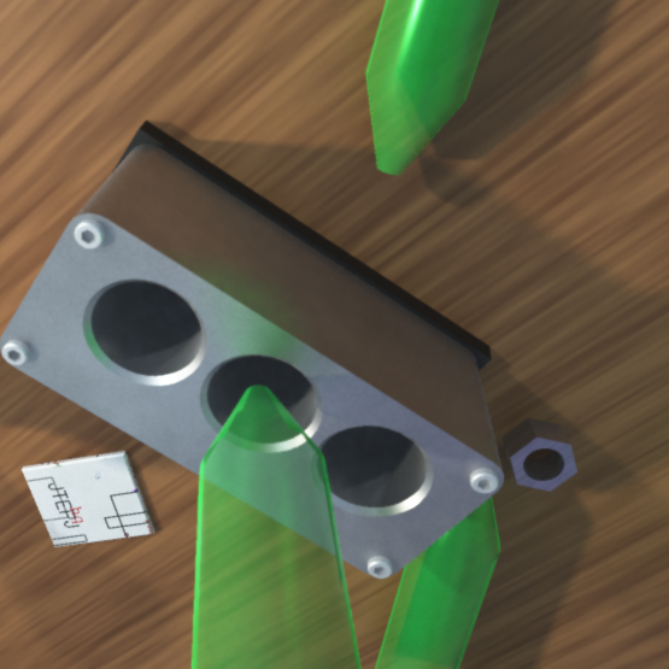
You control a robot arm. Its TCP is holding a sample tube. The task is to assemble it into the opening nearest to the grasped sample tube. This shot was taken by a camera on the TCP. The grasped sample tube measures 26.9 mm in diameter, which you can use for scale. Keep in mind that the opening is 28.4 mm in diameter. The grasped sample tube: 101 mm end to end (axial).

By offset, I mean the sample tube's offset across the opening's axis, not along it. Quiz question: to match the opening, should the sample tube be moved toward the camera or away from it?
Away from it
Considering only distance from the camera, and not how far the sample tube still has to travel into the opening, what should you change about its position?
Move it farther from the camera
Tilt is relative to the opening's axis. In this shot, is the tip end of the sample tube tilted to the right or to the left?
It's tilted to the left.
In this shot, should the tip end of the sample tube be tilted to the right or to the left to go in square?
It should be tilted to the right.
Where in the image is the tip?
(258, 395)
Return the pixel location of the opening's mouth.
(260, 405)
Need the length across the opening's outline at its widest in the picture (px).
112 px
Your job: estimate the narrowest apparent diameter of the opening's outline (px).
87 px
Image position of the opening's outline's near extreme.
(269, 361)
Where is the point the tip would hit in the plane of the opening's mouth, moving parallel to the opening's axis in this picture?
(260, 384)
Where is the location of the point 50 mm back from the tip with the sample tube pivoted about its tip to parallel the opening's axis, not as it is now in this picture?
(220, 583)
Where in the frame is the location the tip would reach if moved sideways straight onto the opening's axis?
(258, 416)
